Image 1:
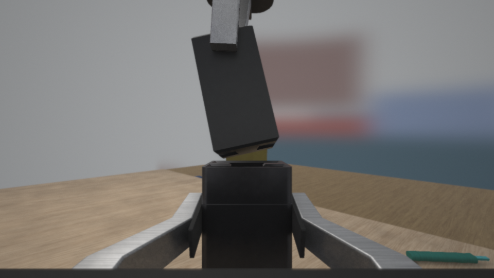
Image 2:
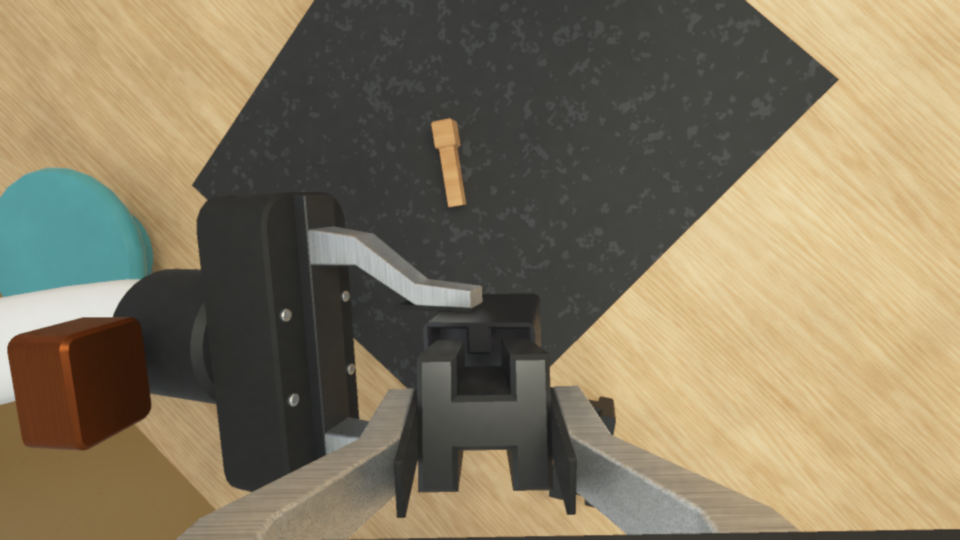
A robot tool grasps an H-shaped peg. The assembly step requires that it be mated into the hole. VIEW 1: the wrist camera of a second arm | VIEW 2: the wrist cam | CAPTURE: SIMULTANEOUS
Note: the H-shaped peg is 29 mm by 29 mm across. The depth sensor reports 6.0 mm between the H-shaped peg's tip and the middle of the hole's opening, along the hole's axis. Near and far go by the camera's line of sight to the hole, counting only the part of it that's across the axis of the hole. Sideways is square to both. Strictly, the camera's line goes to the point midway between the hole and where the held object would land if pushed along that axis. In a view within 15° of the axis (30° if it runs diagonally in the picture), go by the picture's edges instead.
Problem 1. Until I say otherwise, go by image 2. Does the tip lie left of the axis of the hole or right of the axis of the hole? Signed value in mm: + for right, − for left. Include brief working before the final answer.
Tip at (483, 384), hole at (479, 376)
Gap along the axis ≈ 6.0 mm
Pushed straight in, it lands at (486, 377)
Its miss has a component of 6.2 px right
Scale that way ≈ 3.01 px/mm
Offset = 6.2 / 3.01 = 2.1 mm
So: 2.1

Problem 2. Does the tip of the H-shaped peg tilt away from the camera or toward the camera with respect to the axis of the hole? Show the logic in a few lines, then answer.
Tip at (483, 384)
50 mm back along its center line: (484, 418)
If it were straight, that would be at (452, 464)
The difference has a component of 51.4 px toward the camera
At about 4.07 px/mm, that's 51.4 / 4.07 = 12.6 mm
Its back end leans asin(12.6 / 50) = 15° that way, so its tip points away from the camera
So: away

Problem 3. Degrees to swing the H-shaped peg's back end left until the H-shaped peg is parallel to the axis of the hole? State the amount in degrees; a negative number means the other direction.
3

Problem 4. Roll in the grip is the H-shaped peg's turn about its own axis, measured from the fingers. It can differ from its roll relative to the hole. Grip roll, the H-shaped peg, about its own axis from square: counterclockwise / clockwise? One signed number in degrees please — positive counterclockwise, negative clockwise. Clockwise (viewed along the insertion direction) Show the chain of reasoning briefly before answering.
Across its tip, its midline runs from (442, 384) to (525, 383)
Square in the fingers, that would run from (442, 384) to (525, 383)
So it's rolled about 0°
So: 0

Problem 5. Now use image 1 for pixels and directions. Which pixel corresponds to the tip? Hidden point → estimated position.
(247, 150)

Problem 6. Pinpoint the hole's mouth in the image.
(247, 163)

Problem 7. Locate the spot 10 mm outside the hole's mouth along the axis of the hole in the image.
(247, 142)

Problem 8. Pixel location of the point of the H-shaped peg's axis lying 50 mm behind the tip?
(226, 55)

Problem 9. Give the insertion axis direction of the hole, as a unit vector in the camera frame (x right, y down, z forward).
[0.00, 1.00, -0.01]

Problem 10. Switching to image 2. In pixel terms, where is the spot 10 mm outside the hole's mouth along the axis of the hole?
(475, 388)

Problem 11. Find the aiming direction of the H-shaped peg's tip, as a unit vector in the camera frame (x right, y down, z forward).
[0.00, 0.07, 1.00]

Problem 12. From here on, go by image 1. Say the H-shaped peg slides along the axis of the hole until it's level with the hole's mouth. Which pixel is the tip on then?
(247, 163)

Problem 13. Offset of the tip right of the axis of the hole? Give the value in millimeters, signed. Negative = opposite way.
0.2

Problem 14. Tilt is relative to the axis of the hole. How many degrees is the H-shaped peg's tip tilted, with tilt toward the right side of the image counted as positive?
12°

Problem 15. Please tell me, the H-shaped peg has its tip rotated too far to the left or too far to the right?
Too far to the right.
